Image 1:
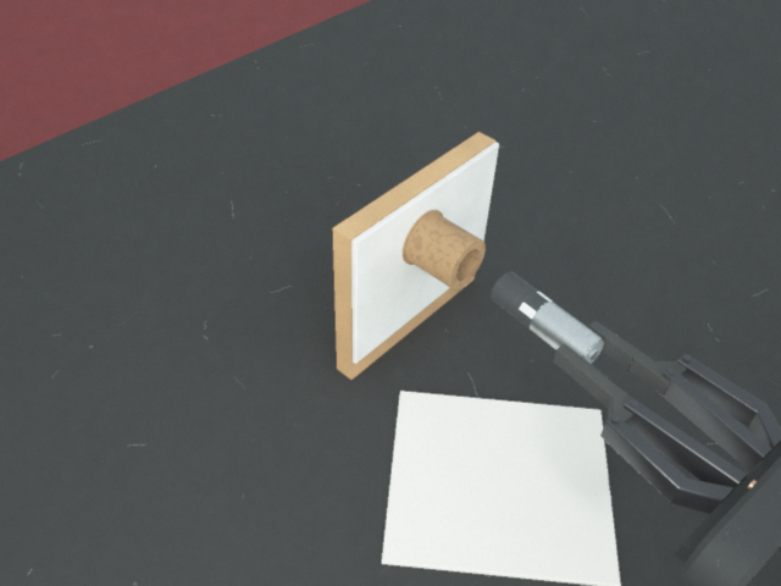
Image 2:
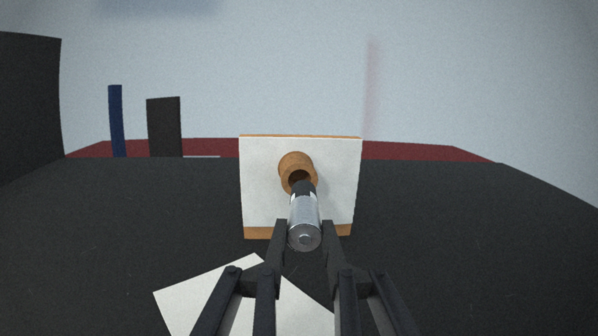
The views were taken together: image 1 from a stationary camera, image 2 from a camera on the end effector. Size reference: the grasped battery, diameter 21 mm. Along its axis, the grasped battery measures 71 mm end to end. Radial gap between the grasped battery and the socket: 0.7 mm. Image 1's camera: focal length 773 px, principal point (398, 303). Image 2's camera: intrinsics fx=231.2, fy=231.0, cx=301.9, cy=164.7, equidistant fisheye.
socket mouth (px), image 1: (467, 264)
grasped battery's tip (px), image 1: (502, 285)
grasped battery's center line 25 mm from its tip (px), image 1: (533, 309)
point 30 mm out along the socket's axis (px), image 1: (506, 288)
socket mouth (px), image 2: (299, 180)
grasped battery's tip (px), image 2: (303, 191)
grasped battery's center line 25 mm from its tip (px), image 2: (303, 204)
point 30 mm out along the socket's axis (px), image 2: (304, 193)
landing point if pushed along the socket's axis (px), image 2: (299, 180)
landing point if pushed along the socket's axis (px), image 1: (467, 264)

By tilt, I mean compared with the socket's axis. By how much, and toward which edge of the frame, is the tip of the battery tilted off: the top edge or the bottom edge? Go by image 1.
5° toward the top edge

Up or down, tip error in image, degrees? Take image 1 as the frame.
Up 5°

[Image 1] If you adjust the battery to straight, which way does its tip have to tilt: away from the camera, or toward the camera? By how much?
Toward the camera, 5 degrees

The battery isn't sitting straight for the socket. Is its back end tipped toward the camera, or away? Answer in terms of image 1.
Toward
